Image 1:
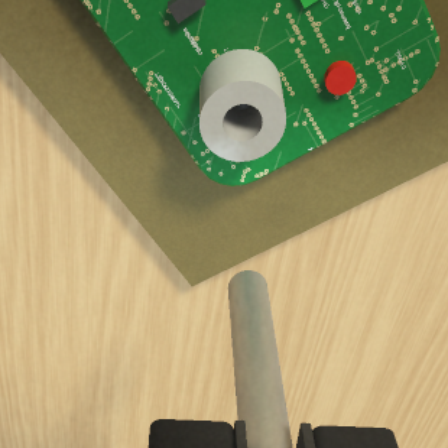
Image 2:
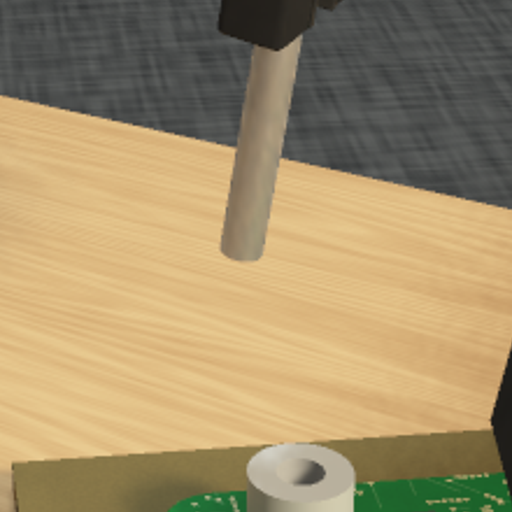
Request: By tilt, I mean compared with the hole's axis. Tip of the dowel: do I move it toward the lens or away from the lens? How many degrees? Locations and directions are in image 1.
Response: Toward the lens, 9°
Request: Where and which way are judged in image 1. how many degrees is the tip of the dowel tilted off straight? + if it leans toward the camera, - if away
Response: -9°
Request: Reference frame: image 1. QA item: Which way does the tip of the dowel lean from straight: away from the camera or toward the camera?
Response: The tip leans 9° away from the camera.
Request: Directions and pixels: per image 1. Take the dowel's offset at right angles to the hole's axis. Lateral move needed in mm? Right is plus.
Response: 1 mm
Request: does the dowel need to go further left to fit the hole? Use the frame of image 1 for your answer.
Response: no
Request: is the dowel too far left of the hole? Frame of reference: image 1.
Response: yes
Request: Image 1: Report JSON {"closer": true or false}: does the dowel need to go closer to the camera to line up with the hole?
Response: {"closer": true}
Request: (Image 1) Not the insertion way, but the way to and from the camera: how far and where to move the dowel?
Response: 11 mm closer to the camera
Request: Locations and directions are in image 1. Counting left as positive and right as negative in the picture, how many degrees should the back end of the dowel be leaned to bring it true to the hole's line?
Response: 2°
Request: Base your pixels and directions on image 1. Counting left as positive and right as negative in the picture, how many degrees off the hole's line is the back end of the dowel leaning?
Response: -2°
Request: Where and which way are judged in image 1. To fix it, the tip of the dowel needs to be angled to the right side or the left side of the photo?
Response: It needs to be angled to the right side.
